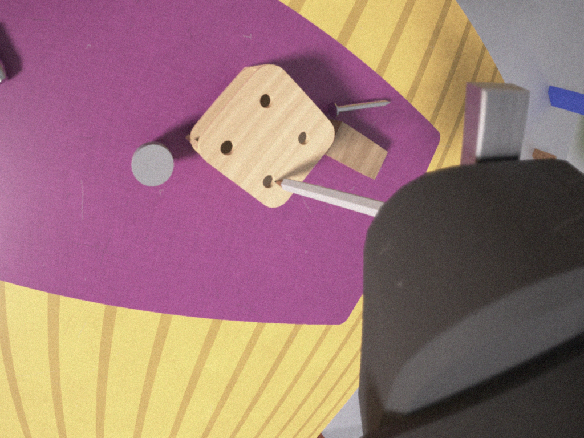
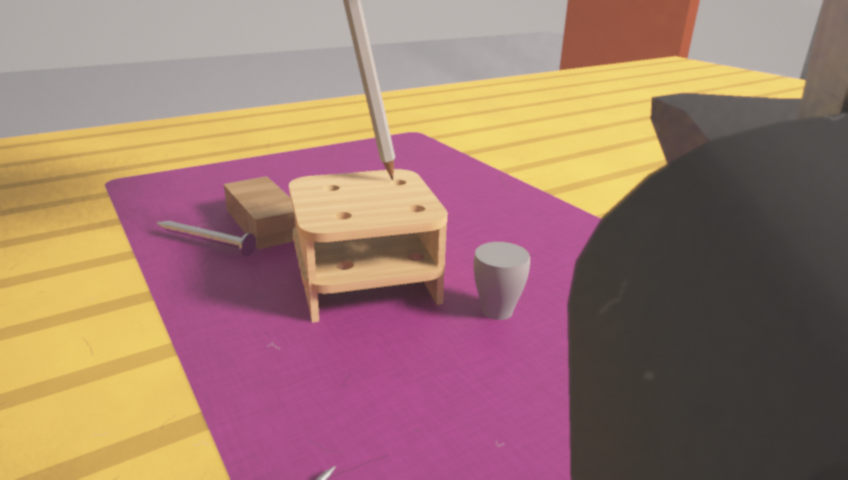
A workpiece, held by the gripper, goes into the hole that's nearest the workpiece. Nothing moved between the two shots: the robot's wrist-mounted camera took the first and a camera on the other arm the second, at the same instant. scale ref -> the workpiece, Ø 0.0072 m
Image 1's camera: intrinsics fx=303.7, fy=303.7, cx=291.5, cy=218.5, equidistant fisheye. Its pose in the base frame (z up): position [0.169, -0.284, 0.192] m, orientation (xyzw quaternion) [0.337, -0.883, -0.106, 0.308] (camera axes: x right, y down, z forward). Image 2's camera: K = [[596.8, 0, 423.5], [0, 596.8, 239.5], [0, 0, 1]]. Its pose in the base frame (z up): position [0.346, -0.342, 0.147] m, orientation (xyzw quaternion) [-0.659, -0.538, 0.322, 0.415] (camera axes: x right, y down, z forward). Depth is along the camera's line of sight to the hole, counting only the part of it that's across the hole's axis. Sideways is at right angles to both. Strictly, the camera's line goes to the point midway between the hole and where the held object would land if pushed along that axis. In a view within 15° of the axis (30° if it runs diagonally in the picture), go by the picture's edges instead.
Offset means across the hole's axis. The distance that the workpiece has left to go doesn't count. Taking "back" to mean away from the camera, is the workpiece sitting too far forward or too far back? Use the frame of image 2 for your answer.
too far back
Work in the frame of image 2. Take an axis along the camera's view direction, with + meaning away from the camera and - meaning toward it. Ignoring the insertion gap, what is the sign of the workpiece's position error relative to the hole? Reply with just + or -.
+
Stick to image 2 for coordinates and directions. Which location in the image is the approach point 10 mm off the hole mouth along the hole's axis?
(398, 162)
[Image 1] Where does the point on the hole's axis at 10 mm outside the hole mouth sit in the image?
(276, 187)
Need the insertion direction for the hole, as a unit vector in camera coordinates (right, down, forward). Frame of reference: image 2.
[-0.02, 0.89, 0.45]
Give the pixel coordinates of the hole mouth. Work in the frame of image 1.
(269, 181)
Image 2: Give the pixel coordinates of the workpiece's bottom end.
(392, 180)
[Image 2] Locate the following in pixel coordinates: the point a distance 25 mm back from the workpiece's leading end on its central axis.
(381, 130)
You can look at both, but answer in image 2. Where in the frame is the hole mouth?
(398, 182)
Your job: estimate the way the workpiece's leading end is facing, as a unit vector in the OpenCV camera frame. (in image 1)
[-0.61, -0.24, 0.76]
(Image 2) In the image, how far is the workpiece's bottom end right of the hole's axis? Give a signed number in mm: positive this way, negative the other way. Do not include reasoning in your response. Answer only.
-2.7
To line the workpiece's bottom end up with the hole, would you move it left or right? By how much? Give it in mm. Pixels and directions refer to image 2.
2.7 mm right
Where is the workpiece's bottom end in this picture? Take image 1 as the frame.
(274, 181)
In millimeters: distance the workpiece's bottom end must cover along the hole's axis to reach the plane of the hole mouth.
0.2 mm
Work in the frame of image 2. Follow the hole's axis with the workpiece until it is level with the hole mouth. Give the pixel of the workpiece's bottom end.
(392, 180)
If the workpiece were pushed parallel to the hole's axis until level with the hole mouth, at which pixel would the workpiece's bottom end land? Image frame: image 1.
(274, 181)
